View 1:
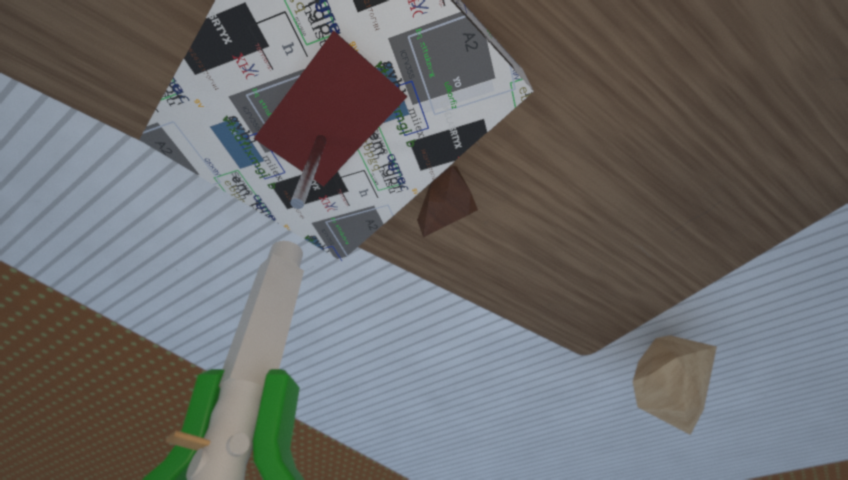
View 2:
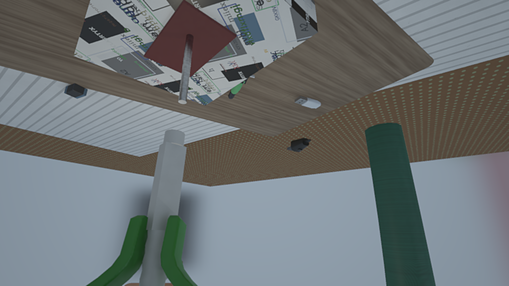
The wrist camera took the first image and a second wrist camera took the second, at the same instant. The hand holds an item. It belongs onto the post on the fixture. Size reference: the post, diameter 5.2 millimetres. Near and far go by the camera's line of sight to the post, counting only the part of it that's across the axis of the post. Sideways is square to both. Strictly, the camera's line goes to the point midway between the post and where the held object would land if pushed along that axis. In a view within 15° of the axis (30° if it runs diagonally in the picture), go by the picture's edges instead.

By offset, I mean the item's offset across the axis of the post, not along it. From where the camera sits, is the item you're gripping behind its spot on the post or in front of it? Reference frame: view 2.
In front
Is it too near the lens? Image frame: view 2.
Yes
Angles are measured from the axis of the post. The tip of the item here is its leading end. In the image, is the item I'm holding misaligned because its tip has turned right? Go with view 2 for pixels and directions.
Yes
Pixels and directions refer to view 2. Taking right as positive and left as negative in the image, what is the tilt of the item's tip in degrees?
2°
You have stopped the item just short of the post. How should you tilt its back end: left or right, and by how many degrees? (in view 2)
Right, 2°
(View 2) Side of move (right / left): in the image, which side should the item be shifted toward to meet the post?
Right
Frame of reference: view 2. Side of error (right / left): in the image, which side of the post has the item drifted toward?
Left
